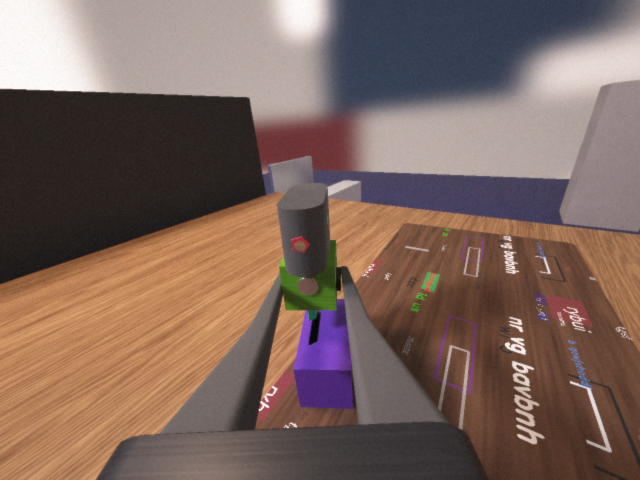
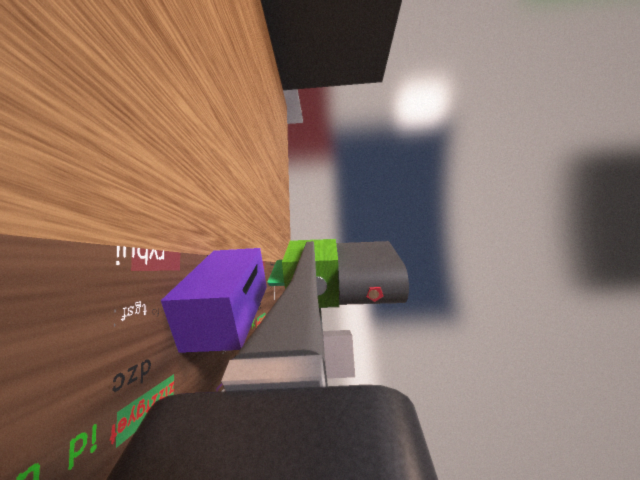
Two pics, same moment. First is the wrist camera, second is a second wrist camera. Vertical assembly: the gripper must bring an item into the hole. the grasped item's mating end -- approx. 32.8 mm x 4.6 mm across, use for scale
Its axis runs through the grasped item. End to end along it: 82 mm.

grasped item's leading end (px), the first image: (314, 305)
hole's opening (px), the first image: (315, 325)
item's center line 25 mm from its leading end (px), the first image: (312, 276)
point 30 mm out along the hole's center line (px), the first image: (311, 291)
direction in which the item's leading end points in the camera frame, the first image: [0.06, 0.90, 0.42]
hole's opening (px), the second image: (251, 279)
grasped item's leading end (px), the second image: (272, 273)
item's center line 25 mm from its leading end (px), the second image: (309, 271)
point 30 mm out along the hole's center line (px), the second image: (297, 276)
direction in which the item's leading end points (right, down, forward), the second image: [-1.00, 0.04, 0.04]
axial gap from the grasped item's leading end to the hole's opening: 12.8 mm
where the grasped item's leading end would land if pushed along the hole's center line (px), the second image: (254, 274)
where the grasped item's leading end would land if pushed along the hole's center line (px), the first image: (316, 319)
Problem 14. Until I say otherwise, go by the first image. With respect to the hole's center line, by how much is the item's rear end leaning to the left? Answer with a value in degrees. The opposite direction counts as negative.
-1
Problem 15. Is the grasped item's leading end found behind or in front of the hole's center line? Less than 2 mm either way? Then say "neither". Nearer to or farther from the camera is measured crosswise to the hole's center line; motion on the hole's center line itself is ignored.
behind
